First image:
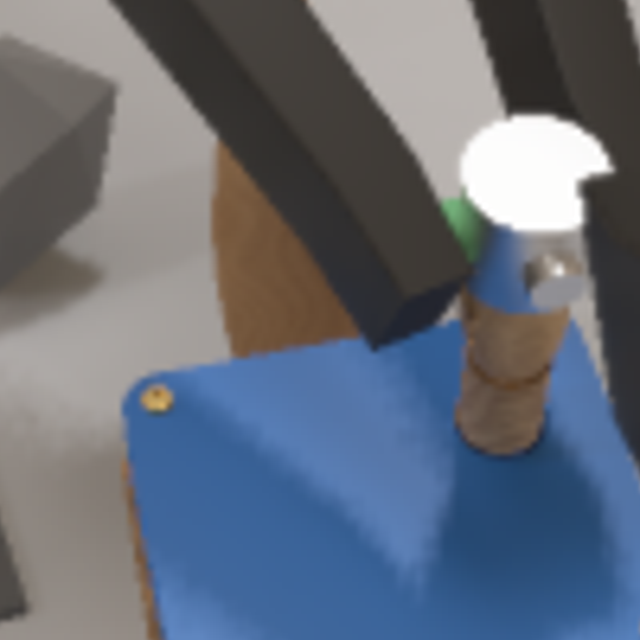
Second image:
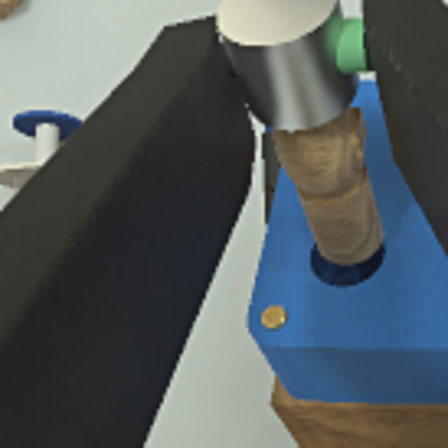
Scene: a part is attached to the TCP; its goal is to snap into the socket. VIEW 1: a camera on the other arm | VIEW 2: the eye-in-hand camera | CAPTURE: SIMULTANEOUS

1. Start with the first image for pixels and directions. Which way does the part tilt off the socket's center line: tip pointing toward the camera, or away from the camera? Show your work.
If it were straight, the part would be seen about 35° from end-on
It's seen about 33° from end-on
Its rear end leans 35 - 33 = 2° toward the camera, so its tip points away from the camera
Final answer: Away

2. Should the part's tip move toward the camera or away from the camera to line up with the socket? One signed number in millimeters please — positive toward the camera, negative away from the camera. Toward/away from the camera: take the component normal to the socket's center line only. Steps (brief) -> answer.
The first image: tip at [499, 419], socket at [501, 420]
The second image: tip at [350, 238], socket at [347, 254]
Let g be the gap along the axis, d the offset away from the first image's camera, and s the offset to the right in the first image
s ≈ -0.2 mm
In the first image it looks 0.0 mm out along the axis: 0.58 g + 0.81 d = 0.0
In the second image it looks 2.5 mm out along the axis: 0.59 g - 0.53 d + 0.61 s = 2.5
Solving: g = 2.7 mm, d = -1.9 mm
Final answer: -1.9
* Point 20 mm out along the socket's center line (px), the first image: [513, 338]
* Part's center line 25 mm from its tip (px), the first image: [514, 321]
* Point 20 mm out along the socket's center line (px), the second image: [321, 189]
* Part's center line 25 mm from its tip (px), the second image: [321, 147]
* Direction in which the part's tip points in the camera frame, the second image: [0.17, 0.72, 0.67]
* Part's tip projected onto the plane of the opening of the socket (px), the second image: [353, 246]
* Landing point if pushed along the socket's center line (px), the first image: [497, 430]
